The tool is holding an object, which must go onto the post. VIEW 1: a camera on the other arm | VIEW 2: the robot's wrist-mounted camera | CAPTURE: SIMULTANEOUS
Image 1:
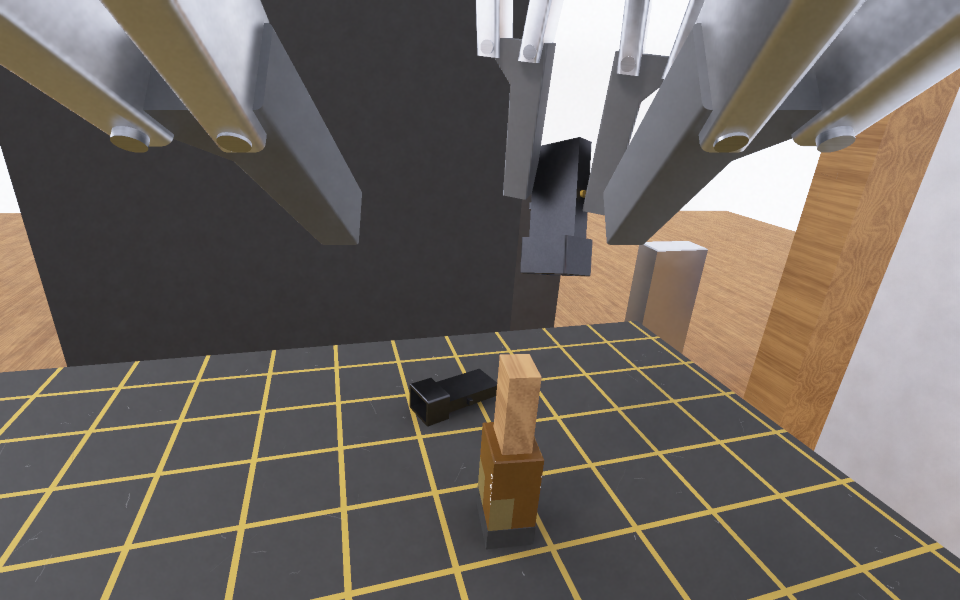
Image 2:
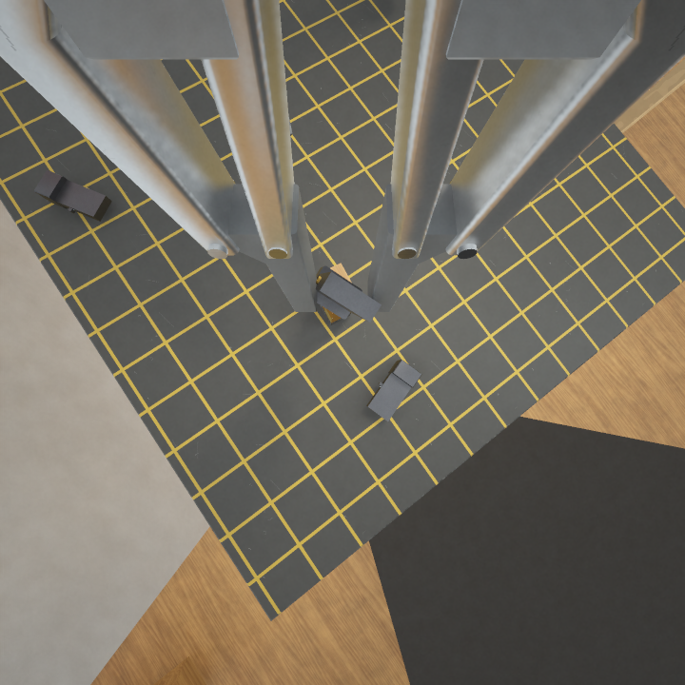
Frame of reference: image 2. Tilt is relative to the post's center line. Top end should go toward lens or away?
away

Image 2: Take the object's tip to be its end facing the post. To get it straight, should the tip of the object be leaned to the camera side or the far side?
Lean it 19° to the camera side.

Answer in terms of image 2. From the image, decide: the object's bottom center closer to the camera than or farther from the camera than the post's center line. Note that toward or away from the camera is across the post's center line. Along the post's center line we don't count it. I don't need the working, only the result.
Closer

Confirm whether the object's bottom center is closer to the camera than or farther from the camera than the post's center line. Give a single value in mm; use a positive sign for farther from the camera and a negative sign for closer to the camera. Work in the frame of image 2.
-20.1

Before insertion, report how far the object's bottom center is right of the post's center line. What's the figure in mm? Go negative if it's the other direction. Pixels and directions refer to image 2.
-3.6

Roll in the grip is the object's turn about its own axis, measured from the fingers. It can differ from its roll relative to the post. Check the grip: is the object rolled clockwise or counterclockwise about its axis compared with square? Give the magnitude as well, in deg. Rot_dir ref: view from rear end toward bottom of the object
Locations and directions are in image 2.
Clockwise, 32°

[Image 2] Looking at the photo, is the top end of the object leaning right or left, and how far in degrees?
Right, 9°

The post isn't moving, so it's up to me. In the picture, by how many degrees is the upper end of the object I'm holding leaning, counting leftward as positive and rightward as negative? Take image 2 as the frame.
-9°

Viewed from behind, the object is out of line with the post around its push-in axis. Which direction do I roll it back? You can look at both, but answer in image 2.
Clockwise
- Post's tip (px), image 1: (519, 365)
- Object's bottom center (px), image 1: (554, 274)
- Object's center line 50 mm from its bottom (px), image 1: (562, 146)
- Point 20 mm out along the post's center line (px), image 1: (524, 318)
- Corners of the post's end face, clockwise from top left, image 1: (499, 354), (529, 353), (541, 377), (509, 378)
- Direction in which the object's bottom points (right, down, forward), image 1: [-0.05, 1.00, 0.03]
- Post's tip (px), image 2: (339, 278)
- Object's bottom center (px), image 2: (331, 292)
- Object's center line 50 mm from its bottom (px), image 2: (350, 297)
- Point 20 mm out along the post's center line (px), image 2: (341, 266)
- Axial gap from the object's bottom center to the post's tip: 32.0 mm
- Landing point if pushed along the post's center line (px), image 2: (329, 307)
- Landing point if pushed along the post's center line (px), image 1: (545, 346)

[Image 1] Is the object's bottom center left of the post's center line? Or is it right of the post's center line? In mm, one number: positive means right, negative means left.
9.4

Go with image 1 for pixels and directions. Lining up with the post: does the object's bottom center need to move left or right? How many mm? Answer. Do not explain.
Left, 9.4 mm
